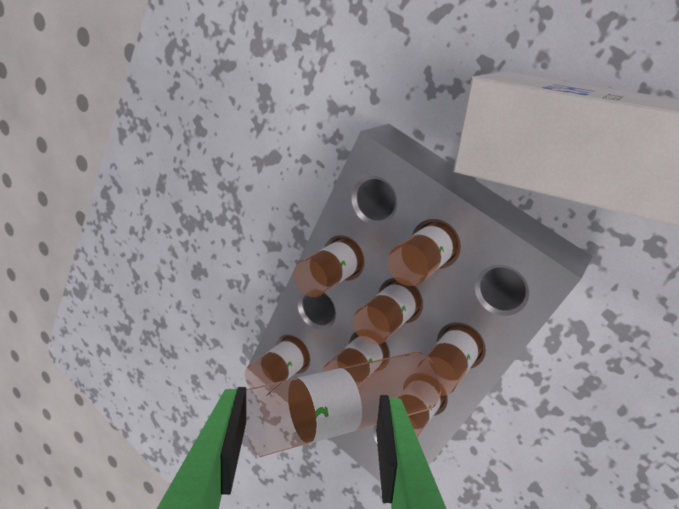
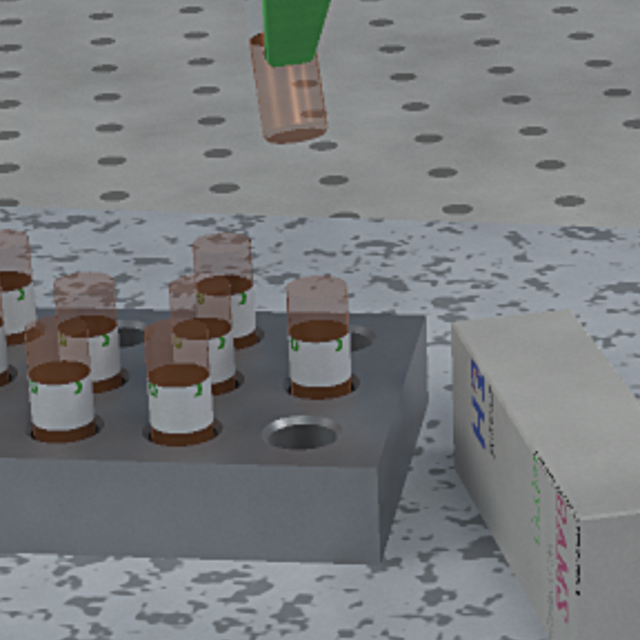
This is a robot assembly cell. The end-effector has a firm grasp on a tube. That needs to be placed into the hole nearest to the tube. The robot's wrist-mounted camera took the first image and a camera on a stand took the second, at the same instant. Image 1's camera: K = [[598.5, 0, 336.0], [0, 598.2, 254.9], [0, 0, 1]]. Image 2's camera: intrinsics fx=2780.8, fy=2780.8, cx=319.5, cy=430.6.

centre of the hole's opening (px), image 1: (501, 290)
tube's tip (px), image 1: (424, 379)
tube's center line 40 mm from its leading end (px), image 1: (268, 419)
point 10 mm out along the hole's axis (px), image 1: (492, 301)
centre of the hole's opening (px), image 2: (302, 432)
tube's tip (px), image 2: (296, 136)
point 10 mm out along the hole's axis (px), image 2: (300, 390)
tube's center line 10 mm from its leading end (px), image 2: (289, 90)
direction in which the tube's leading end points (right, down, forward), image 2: [0.14, 0.98, -0.12]
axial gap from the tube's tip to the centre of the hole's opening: 67.9 mm
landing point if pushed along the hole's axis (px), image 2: (310, 431)
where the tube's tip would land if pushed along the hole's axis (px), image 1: (501, 285)

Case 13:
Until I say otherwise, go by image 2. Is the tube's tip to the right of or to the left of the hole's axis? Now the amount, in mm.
right, 1.8 mm

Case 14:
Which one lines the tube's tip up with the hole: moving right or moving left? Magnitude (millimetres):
left, 1.8 mm

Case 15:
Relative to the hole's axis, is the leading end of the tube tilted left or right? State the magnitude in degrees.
right, 5 degrees

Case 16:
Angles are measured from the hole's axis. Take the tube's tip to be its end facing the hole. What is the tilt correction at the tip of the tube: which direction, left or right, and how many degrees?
Left, 5°

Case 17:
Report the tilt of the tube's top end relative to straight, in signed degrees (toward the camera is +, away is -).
-31°
